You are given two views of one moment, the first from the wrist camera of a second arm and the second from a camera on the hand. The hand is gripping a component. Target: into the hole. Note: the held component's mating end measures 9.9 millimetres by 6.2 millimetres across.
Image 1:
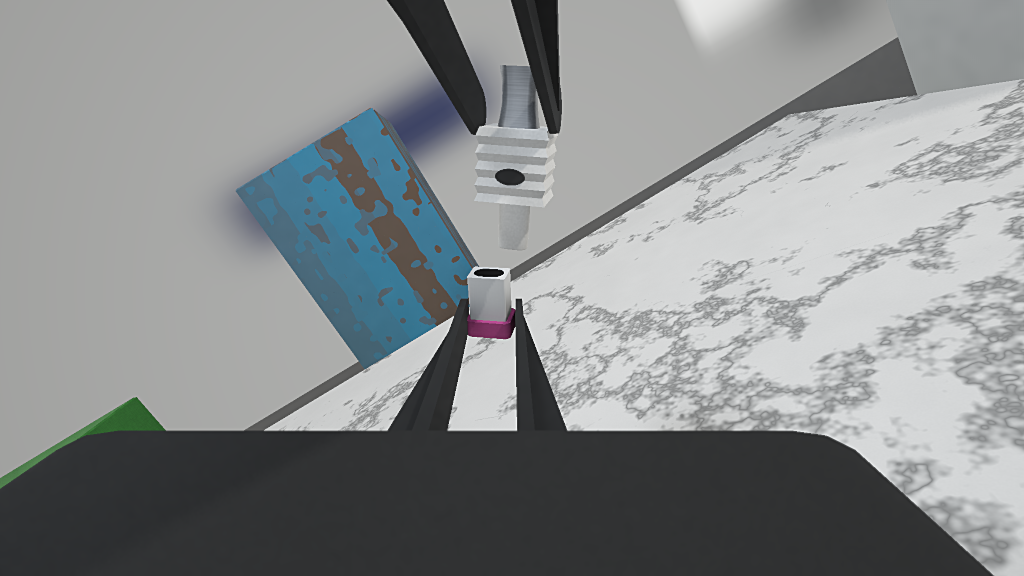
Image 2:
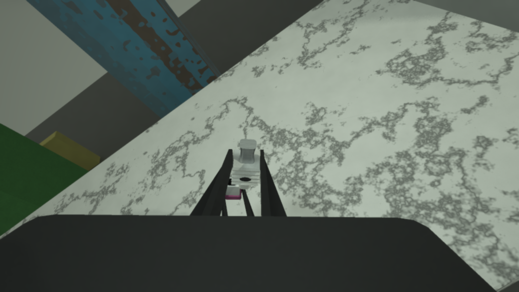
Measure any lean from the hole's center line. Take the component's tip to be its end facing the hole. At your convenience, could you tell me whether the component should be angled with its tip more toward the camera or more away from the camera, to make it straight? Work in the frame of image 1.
Away
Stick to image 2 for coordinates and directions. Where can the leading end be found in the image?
[244, 186]
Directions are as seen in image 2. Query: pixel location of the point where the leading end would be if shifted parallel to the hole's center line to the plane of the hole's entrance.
[244, 194]
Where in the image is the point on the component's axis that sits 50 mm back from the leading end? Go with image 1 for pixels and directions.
[521, 84]
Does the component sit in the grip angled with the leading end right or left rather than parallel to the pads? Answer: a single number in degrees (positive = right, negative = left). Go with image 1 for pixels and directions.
-4.4
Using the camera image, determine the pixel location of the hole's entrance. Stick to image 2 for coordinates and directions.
[231, 182]
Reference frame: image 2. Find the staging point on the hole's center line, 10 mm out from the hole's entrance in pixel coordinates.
[231, 176]
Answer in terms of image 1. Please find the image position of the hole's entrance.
[488, 272]
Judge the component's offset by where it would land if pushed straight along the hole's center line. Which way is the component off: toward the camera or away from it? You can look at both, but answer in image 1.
Toward the camera, 16 mm.
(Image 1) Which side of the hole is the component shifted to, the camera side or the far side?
The camera side, 16 mm.
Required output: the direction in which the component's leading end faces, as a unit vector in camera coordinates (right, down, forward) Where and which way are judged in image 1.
[-0.05, 0.93, 0.36]
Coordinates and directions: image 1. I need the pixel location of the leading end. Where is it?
[512, 247]
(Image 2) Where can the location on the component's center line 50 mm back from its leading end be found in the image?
[247, 148]
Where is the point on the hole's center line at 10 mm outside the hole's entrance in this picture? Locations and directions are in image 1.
[487, 247]
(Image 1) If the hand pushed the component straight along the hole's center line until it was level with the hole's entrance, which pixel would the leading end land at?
[514, 289]
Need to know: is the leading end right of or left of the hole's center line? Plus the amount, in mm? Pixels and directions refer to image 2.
Right, 11 mm
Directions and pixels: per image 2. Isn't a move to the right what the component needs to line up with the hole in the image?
No
